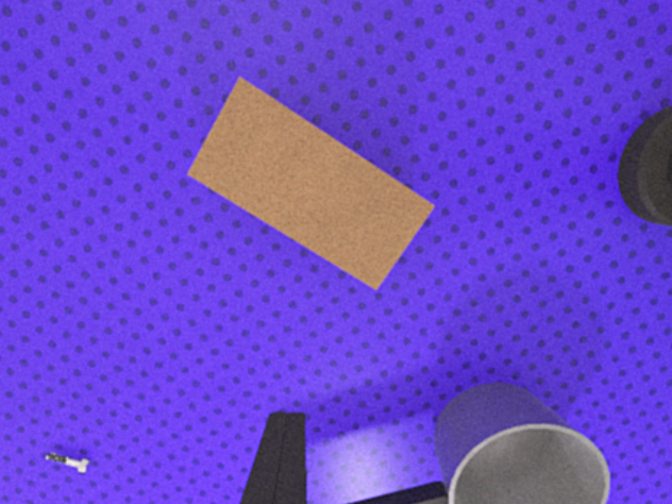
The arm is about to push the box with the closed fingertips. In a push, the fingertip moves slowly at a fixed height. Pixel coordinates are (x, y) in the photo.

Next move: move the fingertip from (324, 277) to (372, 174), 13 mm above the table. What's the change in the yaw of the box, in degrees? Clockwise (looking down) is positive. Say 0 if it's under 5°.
-44

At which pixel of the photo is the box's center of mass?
(313, 188)

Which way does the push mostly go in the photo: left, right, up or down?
up
